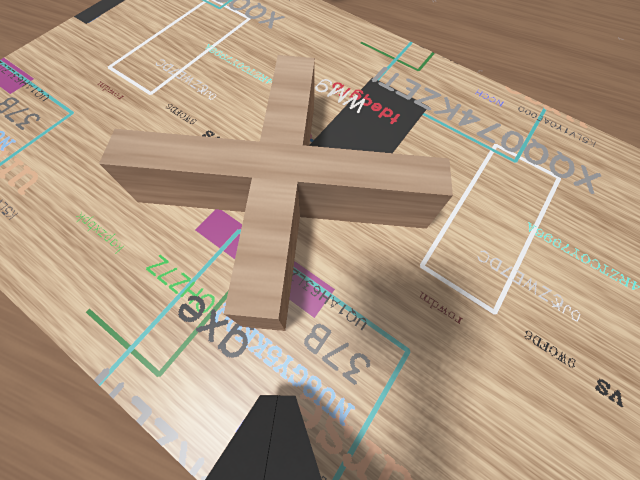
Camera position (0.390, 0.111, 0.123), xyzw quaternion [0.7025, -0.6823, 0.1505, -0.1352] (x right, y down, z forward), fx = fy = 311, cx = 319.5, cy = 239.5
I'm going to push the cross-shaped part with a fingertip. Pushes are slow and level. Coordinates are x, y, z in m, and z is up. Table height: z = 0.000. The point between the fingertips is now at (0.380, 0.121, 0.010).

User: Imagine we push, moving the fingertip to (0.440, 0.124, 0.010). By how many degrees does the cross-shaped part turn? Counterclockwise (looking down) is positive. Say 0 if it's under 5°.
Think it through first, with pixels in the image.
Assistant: The push goes from (278, 406) to (284, 235).
In the image, it goes mostly up.
The center of mass is at (281, 182). Projected to the push's height, it's at (282, 187).
The push's line passes through the center of mass.
Pushing up, through the center of mass, slides it with almost no turn.
Answer: 0

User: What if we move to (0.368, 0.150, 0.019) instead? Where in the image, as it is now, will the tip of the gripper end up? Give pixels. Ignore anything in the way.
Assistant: (169, 458)
